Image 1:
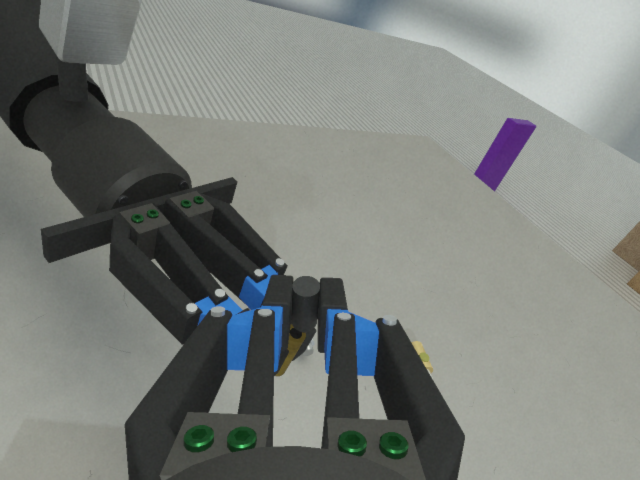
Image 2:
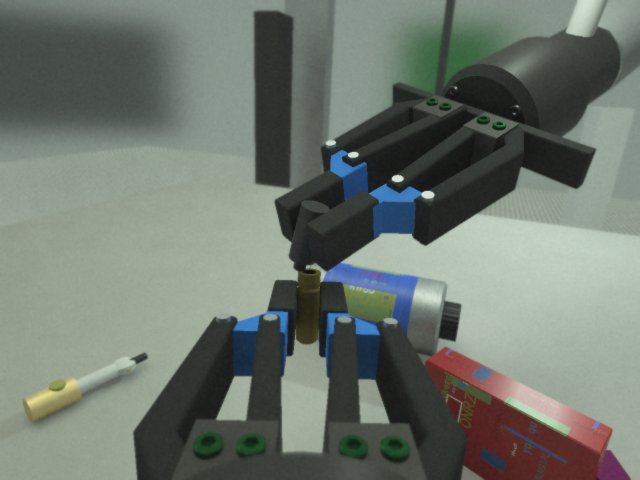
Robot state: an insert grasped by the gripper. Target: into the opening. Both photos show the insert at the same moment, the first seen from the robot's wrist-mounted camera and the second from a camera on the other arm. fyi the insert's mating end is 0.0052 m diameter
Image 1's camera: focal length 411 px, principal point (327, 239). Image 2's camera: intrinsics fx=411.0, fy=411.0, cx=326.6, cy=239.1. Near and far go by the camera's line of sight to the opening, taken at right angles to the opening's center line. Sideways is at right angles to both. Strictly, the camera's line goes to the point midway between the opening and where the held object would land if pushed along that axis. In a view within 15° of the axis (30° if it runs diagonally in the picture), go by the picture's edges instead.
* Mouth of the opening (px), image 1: (295, 333)
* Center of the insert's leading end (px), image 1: (303, 328)
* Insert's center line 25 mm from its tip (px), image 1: (306, 290)
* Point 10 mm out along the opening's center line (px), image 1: (303, 320)
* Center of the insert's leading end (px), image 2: (299, 268)
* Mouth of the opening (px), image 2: (309, 271)
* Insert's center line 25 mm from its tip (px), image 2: (313, 213)
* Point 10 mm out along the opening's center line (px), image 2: (310, 248)
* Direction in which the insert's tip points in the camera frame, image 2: [-0.25, 0.87, 0.43]
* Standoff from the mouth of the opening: 1 mm
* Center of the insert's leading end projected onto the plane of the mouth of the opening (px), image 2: (299, 271)
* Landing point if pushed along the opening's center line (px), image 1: (303, 329)
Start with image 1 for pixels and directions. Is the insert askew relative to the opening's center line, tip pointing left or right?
Right
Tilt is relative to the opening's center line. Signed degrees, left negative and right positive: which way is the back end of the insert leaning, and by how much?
-16°
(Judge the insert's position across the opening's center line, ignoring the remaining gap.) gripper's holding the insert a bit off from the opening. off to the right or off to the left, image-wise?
to the right
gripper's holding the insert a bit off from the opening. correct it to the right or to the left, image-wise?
to the left
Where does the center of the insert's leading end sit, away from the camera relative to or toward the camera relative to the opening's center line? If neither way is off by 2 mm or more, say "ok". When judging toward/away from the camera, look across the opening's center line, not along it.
Away
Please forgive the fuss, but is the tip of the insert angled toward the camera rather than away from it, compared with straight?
No
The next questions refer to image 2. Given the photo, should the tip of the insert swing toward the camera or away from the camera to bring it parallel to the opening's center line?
Toward
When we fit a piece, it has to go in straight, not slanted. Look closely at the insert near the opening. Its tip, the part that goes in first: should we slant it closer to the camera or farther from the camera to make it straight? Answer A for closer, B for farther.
A
